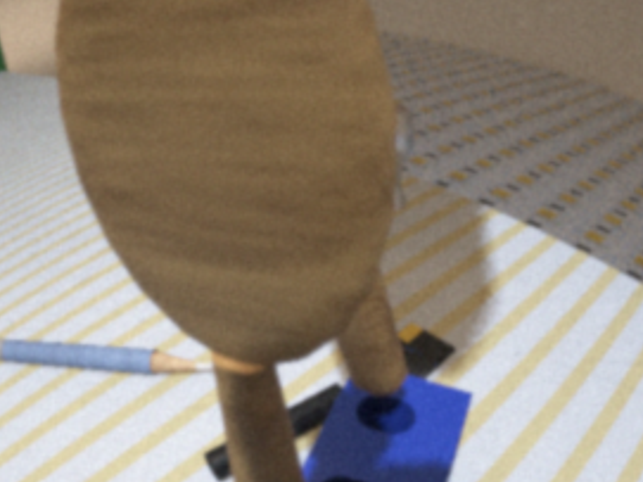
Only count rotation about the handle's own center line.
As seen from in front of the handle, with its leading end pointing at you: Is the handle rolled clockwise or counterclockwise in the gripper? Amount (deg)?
counterclockwise, 12°

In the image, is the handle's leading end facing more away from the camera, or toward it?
away

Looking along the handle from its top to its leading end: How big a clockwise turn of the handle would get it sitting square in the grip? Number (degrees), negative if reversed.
-12
